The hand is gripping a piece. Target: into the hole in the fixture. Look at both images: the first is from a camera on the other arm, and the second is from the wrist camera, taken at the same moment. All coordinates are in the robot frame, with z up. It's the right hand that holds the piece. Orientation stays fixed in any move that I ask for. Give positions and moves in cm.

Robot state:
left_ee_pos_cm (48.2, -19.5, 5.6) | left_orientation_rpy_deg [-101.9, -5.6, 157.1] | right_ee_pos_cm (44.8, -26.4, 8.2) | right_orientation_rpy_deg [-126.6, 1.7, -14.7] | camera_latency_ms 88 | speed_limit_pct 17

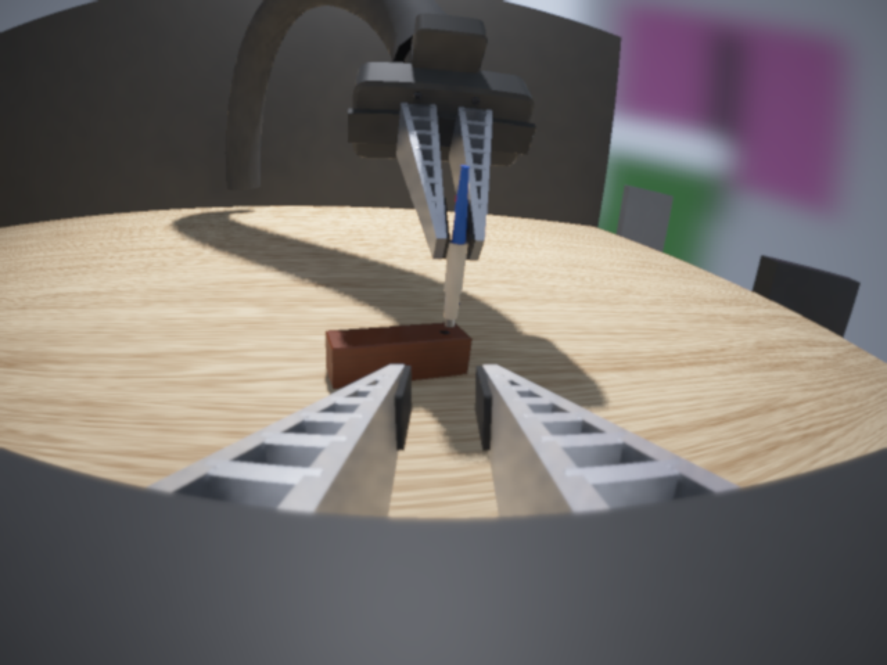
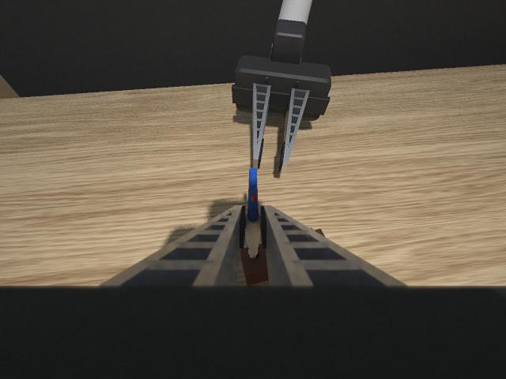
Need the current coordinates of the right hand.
(44.8, -26.4, 8.2)
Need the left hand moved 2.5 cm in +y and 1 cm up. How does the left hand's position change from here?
(0.0, 2.5, 1.0)
